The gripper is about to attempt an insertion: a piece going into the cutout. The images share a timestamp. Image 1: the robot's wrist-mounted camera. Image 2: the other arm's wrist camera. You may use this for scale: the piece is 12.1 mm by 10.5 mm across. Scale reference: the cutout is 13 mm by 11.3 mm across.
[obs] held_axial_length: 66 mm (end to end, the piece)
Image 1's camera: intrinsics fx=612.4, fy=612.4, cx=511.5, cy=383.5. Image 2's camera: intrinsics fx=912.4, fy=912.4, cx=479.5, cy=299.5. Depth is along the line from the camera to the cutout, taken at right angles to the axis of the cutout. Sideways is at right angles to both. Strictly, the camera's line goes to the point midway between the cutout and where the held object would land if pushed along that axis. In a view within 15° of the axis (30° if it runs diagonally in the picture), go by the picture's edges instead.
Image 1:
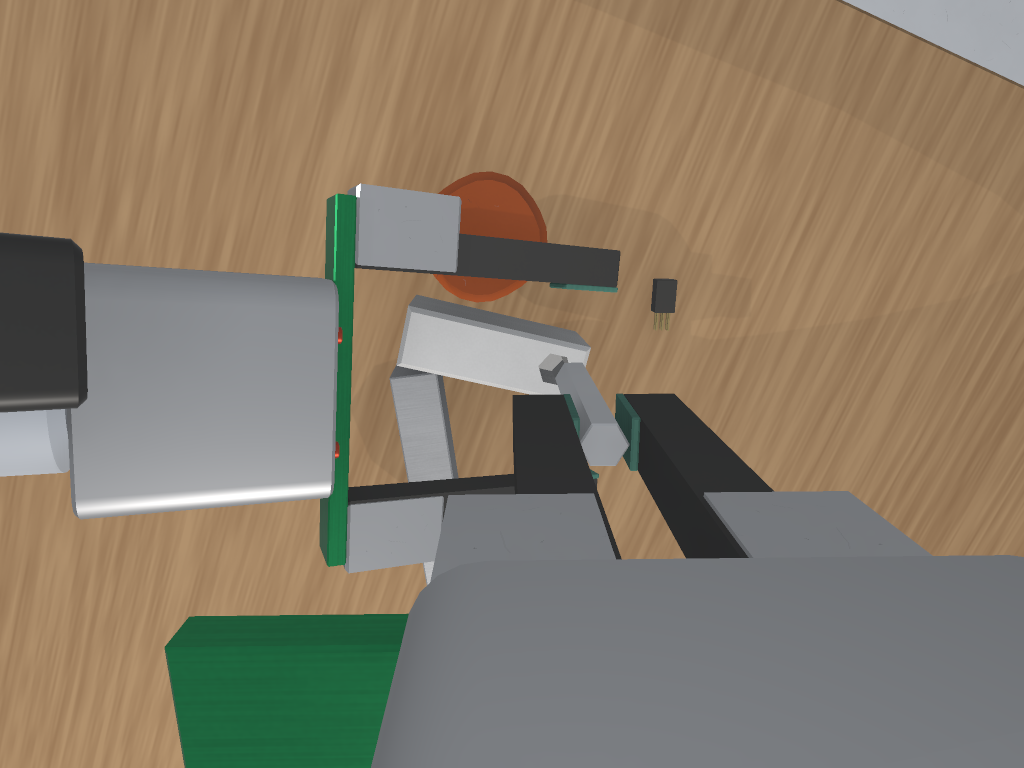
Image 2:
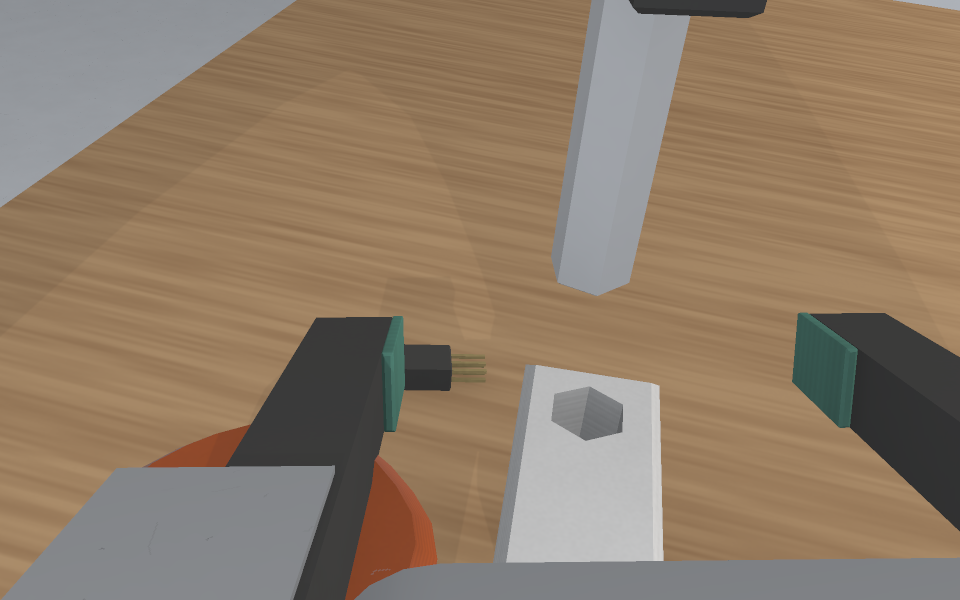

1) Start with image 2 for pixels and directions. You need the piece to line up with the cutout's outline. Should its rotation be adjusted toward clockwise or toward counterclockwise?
It should be adjusted toward clockwise.
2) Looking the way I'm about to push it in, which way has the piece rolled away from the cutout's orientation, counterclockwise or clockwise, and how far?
Counterclockwise, 14°.
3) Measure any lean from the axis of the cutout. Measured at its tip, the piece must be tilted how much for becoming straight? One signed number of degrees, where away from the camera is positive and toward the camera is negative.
-3°
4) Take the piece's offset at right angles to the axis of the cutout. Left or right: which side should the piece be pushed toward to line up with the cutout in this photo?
right
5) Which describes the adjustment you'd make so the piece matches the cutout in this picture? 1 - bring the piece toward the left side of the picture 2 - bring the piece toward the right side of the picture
2
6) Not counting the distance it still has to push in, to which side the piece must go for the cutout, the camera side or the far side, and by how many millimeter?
To the camera side, 1.6 mm.
